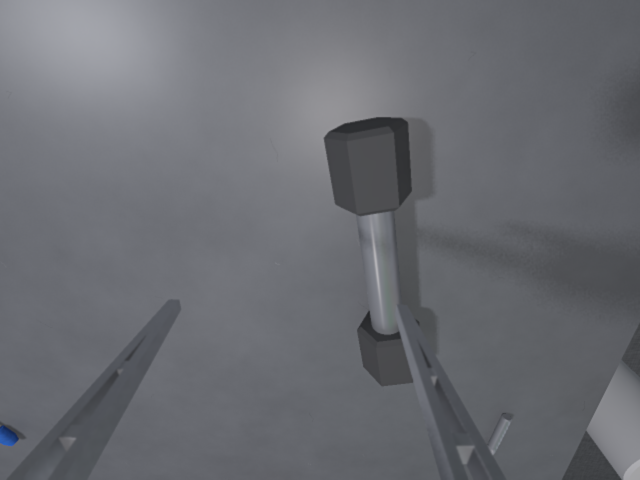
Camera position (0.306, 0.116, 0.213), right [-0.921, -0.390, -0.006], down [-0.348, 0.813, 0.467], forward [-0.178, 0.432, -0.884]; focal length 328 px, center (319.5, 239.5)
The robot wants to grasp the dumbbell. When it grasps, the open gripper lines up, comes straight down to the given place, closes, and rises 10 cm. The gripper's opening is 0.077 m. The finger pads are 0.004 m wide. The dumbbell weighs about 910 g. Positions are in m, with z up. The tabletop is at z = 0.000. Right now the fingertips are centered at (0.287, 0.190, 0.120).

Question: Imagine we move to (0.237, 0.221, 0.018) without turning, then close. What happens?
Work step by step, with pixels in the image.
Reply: Open fingertips: (299, 265) and (409, 267)
Their height above the table: 0.018 m
Way in: clear.
The fingers overlap it by 0.015 m from their tips.
Width at the pads: 0.024 m
Once gripped, the pads press on it about 10° from head-on.
Weight: about 910 g
Center of mass: (381, 268), 0.002 m horizontally from the middle of where it's gripped
The pads can hold that.
Answer: It's held firmly, and lifts cleanly.
